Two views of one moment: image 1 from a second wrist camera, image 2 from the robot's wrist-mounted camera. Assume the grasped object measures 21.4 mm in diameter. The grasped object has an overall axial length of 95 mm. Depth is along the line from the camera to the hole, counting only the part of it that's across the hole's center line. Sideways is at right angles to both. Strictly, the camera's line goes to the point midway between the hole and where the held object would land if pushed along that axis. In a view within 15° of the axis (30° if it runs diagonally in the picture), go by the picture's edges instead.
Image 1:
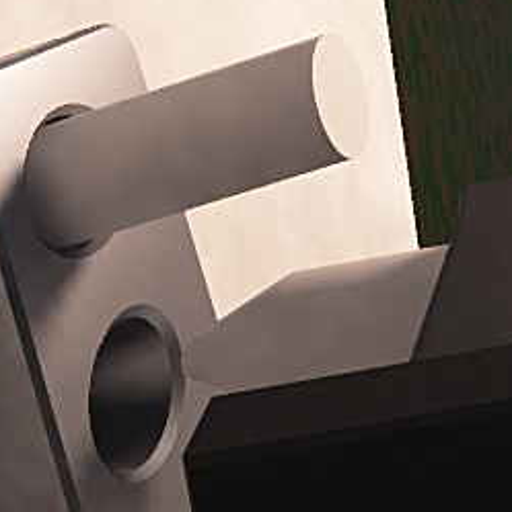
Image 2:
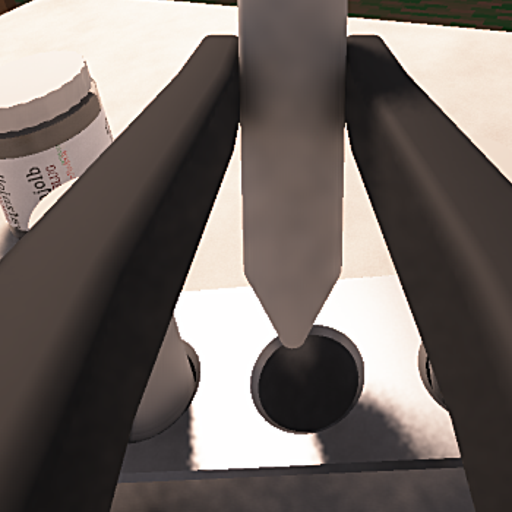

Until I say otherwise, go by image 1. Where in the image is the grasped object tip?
[187, 358]
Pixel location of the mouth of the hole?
[140, 388]
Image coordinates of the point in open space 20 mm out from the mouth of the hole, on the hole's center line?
[241, 359]
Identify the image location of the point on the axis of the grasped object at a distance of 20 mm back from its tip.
[298, 339]
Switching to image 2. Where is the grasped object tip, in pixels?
[292, 339]
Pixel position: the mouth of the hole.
[307, 374]
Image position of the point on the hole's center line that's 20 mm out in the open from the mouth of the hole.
[292, 308]
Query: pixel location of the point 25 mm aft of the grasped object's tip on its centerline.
[292, 241]
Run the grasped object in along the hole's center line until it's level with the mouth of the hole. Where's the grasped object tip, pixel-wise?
[299, 367]
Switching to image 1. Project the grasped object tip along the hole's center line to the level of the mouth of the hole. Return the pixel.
[142, 371]
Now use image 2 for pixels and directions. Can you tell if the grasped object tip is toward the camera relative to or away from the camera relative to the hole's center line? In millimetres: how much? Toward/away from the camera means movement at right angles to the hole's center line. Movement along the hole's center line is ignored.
2.2 mm away
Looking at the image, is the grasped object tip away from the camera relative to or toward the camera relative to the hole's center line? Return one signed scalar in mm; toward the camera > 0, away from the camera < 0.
-2.2
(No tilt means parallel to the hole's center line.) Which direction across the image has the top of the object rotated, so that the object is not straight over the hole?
Right
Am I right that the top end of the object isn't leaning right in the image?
No
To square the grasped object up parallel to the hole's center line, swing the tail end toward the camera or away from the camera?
Toward
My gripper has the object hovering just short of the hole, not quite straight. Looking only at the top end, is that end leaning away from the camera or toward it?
Away from the camera.
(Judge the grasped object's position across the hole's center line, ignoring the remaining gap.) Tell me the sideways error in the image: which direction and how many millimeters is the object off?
Left, 1.4 mm
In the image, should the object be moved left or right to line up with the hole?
Right
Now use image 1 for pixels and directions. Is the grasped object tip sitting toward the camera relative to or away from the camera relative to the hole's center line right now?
Away
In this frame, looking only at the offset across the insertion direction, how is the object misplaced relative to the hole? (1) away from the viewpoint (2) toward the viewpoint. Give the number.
1
